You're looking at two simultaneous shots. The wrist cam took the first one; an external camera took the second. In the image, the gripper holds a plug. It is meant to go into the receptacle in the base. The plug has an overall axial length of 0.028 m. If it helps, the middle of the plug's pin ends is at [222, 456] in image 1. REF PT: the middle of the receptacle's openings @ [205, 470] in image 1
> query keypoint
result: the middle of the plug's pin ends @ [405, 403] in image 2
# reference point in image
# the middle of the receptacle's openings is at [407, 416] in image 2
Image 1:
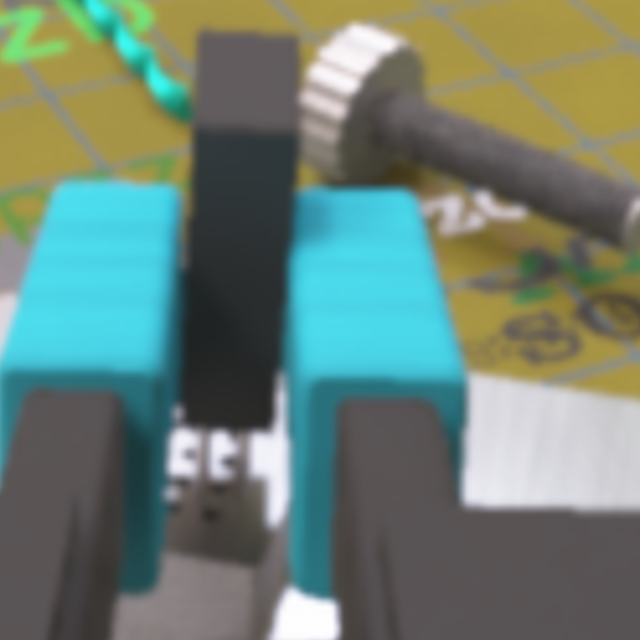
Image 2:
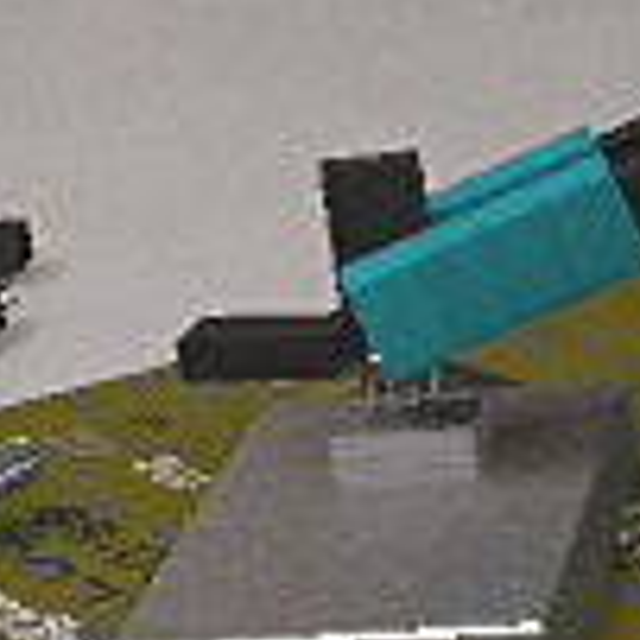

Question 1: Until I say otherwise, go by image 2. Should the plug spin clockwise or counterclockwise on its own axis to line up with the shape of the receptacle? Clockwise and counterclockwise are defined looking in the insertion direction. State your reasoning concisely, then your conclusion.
Across its bottom, its midline runs from [367, 408] to [442, 398]
Matched to the receptacle, that would run from [368, 406] to [441, 401]
So it's rolled about 13° counterclockwise
So: clockwise
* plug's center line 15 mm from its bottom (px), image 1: [235, 267]
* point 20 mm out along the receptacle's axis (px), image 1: [210, 215]
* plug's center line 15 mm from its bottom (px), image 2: [386, 276]
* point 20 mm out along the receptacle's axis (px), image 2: [382, 247]
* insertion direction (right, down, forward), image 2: [0.05, 0.92, 0.39]
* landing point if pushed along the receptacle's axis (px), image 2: [406, 413]
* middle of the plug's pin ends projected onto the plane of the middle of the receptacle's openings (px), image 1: [222, 470]

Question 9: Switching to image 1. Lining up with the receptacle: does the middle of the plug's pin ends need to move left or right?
left

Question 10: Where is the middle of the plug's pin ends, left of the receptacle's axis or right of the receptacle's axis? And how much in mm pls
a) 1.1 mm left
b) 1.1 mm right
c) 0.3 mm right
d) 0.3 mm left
b
